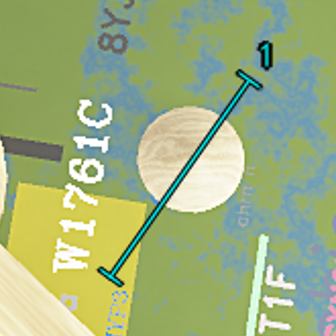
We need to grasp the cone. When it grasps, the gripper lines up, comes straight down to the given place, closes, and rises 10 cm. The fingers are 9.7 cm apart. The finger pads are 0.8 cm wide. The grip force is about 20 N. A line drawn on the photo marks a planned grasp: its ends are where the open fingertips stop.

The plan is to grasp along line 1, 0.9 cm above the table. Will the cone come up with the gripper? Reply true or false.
false
